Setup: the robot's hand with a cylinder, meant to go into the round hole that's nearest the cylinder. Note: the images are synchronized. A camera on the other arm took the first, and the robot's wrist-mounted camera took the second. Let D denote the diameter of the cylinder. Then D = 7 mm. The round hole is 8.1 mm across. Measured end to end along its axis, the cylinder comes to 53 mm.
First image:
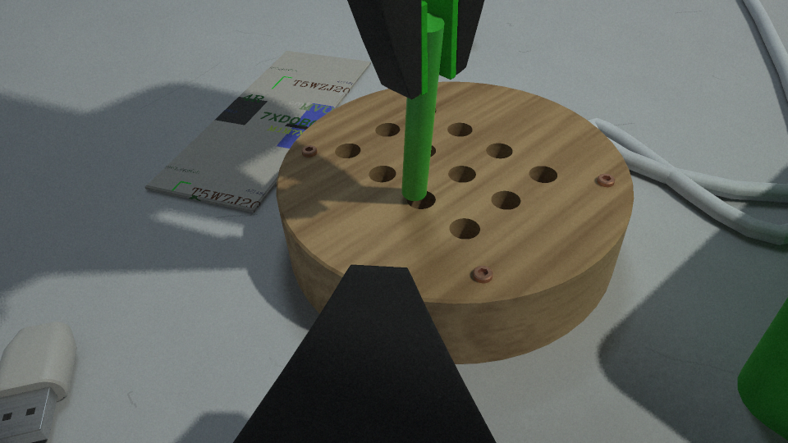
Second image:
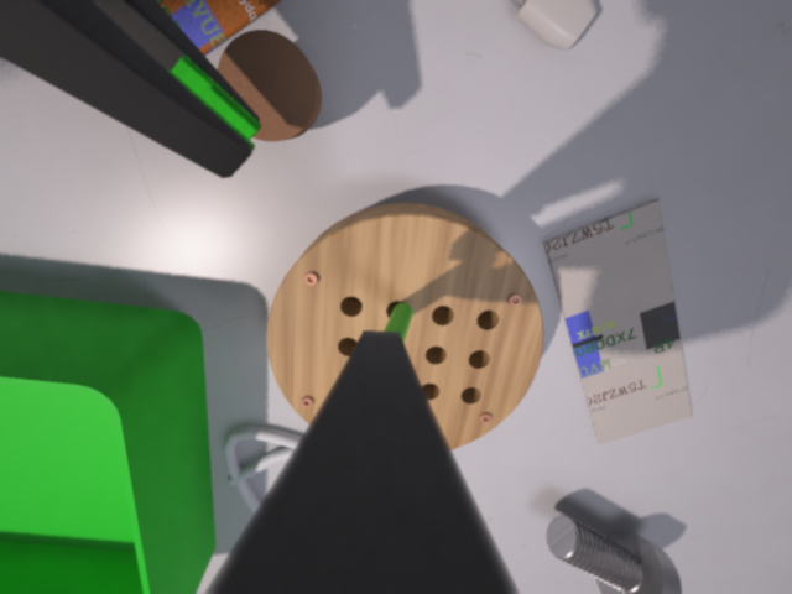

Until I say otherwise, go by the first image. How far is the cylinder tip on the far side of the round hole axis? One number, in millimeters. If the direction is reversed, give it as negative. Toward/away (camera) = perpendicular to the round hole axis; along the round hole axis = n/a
0.9
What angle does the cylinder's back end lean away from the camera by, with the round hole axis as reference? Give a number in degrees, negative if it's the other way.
-10
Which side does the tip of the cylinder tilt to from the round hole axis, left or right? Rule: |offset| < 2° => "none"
left
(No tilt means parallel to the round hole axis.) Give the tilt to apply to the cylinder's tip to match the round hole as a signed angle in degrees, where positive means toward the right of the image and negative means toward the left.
+4°
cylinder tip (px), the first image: [414, 191]
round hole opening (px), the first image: [421, 199]
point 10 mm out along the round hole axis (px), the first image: [420, 171]
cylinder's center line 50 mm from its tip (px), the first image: [426, 36]
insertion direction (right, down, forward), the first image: [0.04, 0.74, 0.67]
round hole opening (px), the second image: [397, 311]
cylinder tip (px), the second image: [403, 312]
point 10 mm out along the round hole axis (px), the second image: [397, 323]
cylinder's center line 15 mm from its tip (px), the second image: [397, 328]
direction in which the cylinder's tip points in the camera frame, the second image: [0.16, -0.28, 0.95]
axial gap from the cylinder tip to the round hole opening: 2.2 mm
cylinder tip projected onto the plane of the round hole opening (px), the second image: [403, 309]
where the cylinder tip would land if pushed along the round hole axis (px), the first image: [414, 197]
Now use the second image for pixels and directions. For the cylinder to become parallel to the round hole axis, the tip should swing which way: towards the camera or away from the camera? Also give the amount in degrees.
towards, 5°
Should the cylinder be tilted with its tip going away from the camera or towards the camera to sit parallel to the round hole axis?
towards
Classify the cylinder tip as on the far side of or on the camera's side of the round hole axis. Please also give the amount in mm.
camera's side, 0.5 mm
